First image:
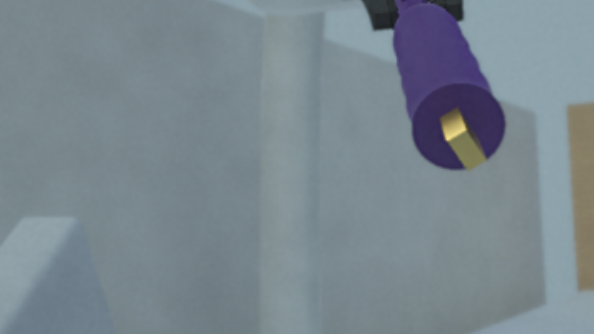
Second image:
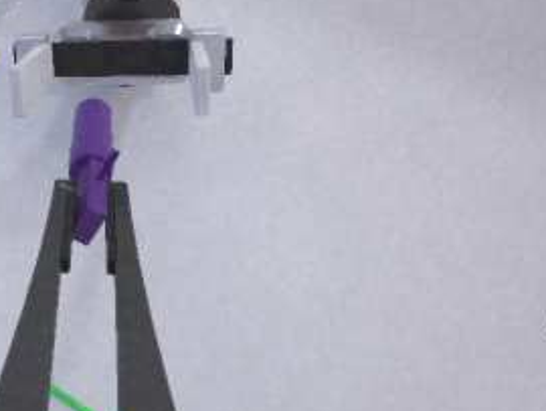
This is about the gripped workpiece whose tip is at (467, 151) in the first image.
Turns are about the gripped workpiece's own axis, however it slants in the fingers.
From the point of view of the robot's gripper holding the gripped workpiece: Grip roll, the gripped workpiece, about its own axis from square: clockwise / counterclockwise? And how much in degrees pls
27° clockwise
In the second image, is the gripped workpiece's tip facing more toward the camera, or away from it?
Away
